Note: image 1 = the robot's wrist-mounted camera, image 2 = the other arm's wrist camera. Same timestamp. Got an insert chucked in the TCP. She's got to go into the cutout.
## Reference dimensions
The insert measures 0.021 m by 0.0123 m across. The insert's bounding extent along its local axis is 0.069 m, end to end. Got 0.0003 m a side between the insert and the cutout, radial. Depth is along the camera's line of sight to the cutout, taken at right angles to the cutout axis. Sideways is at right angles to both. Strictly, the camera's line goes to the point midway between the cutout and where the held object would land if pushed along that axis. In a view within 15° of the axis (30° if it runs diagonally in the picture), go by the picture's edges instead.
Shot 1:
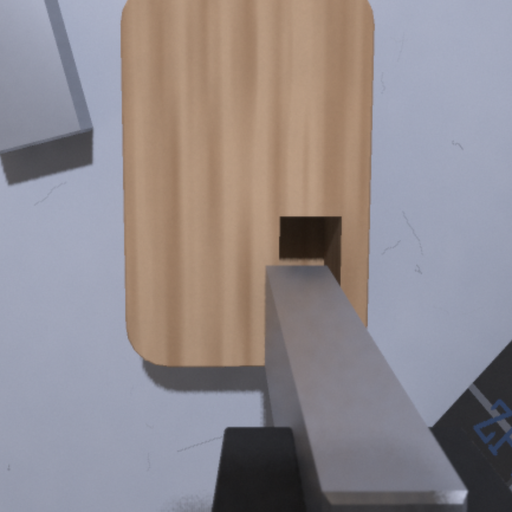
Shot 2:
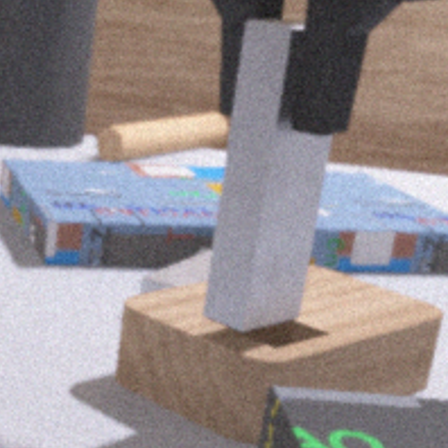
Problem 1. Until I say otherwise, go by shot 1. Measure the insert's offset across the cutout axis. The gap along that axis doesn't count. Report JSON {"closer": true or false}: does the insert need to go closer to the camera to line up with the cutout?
{"closer": true}
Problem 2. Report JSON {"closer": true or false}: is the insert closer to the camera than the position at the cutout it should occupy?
{"closer": false}
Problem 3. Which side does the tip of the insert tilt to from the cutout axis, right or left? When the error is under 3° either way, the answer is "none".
none
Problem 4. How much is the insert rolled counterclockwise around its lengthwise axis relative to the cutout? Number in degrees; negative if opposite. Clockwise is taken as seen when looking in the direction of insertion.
0.0
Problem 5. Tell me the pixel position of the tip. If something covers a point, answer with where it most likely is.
[295, 315]
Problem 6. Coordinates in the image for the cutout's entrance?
[309, 267]
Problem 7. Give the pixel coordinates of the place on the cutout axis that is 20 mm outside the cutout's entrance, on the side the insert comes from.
[326, 300]
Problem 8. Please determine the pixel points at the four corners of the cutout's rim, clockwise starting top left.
[279, 216], [341, 216], [339, 317], [278, 317]
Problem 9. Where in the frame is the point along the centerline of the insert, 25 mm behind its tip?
[314, 372]
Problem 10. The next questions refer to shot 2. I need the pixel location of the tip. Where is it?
[250, 318]
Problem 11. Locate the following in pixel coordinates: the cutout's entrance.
[282, 332]
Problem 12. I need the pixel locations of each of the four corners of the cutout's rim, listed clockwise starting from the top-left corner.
[233, 331], [289, 318], [331, 333], [275, 348]
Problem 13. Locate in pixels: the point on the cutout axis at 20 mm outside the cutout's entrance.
[296, 254]
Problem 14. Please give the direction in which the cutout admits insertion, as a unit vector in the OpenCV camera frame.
[-0.07, 0.93, 0.37]
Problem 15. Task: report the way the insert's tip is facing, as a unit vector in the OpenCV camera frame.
[-0.07, 0.93, 0.37]
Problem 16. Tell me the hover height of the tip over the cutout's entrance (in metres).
0.0040 m
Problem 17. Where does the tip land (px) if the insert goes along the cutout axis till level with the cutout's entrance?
[248, 334]
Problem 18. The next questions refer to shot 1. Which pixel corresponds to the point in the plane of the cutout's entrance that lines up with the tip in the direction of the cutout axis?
[293, 308]
